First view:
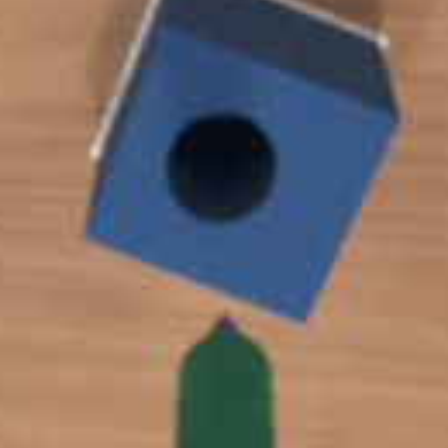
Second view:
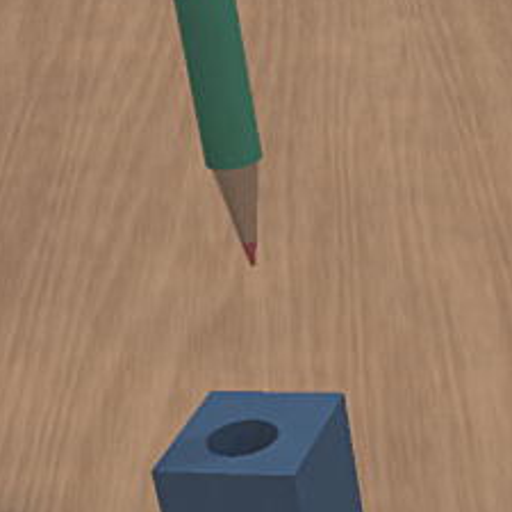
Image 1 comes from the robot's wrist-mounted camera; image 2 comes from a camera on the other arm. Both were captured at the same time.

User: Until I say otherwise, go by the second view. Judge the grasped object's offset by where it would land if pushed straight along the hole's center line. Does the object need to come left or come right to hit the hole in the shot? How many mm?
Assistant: Left, 8 mm
